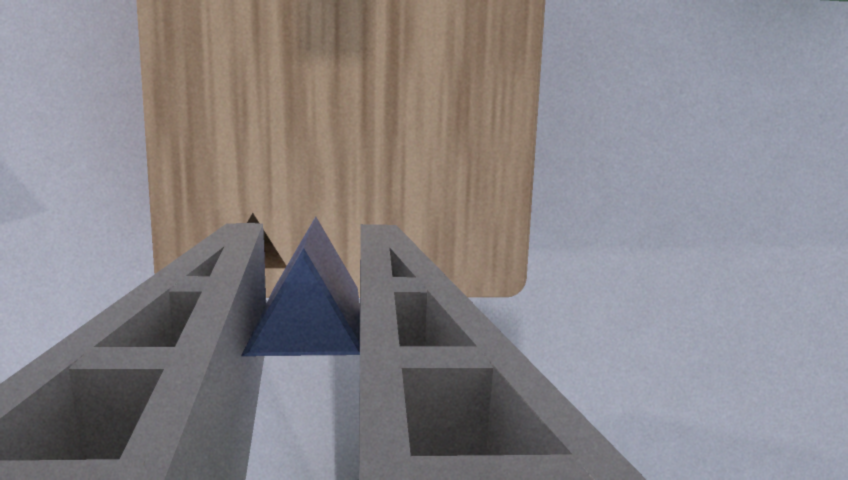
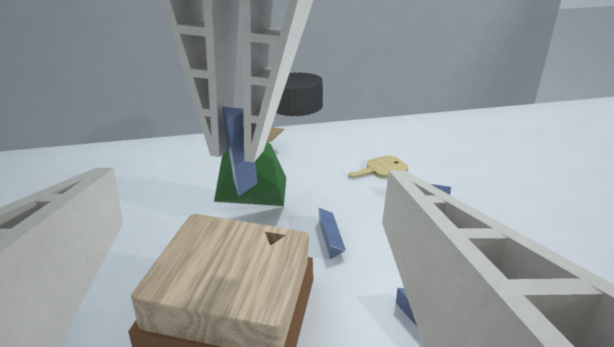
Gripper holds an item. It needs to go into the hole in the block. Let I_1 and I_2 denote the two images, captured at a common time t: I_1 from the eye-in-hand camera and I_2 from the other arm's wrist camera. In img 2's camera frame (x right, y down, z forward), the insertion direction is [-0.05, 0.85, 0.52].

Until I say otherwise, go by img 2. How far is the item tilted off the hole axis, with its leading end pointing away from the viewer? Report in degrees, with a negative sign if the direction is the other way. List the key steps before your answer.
If it were straight, the item would be seen about 57° from end-on
It's seen about 47° from end-on
Its tail end leans 57 - 47 = 10° toward the viewer, so its leading end points away from the viewer
So: 10

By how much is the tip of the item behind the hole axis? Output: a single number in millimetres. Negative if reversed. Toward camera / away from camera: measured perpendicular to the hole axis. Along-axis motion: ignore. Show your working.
Img 2: leading end at (243, 187), hole at (273, 237)
Img 1: leading end at (315, 263), hole at (253, 249)
Let g be the gap along the axis, d the offset away from img 2's camera, and s the offset to the right in img 2
s ≈ -12.9 mm
In img 2 it looks 20.4 mm out along the axis: 0.77 g + 0.64 d + 0.03 s = 20.4
In img 1 it looks 7.6 mm across the axis (right is positive): 0.6 d - 0.8 s = 7.6
Solving: g = 30.8 mm, d = -4.5 mm
So: -4.5

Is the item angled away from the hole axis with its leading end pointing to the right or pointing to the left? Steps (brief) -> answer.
Leading end at (243, 187)
30 mm back along its center line: (235, 127)
If it were straight, that would be at (241, 120)
The difference has a component of 5.9 px to the left
At about 2.74 px/mm, that's 5.9 / 2.74 = 2.2 mm
Its tail end leans asin(2.2 / 30) = 4° that way, so its leading end points to the right
So: right

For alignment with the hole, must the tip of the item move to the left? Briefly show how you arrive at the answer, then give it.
Leading end at (243, 187), hole at (273, 237)
Gap along the axis ≈ 30.6 mm
Pushed straight in, it lands at (245, 244)
Its miss has a component of 28.5 px to the left
Scale that way ≈ 2.21 px/mm
Offset = 28.5 / 2.21 = 12.9 mm
So: no
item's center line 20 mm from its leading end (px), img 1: (310, 288)
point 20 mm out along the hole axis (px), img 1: (237, 294)
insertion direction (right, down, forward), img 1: [-0.08, -0.29, 0.95]
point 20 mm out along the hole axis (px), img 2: (274, 201)
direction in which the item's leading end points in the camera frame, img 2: [0.00, 0.74, 0.67]
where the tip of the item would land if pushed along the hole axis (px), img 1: (323, 201)
